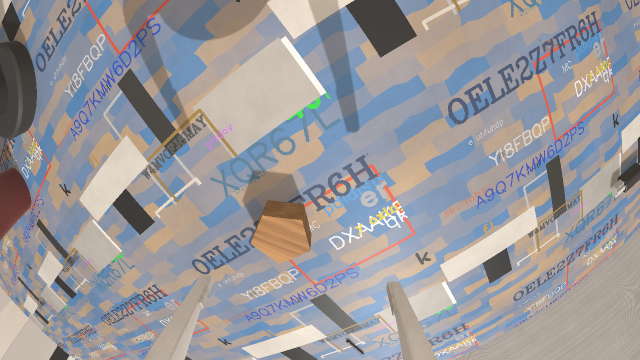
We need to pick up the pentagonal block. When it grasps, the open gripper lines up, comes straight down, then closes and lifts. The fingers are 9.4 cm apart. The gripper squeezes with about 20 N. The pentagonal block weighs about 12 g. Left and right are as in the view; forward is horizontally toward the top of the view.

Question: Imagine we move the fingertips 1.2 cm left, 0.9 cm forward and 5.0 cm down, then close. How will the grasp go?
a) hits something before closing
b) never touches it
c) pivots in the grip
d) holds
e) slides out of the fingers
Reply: d

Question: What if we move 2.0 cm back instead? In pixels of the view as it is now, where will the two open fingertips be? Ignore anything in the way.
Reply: (220, 301) and (381, 307)

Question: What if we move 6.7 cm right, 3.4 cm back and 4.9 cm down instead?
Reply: (332, 267) and (451, 263)

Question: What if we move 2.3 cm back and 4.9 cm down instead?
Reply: (239, 254) and (370, 258)

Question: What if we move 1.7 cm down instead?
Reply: (221, 258) and (381, 263)

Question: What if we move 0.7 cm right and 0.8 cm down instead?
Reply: (227, 269) and (395, 274)

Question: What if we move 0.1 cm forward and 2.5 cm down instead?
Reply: (224, 249) and (379, 254)

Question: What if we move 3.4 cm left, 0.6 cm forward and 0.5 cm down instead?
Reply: (160, 259) and (322, 272)
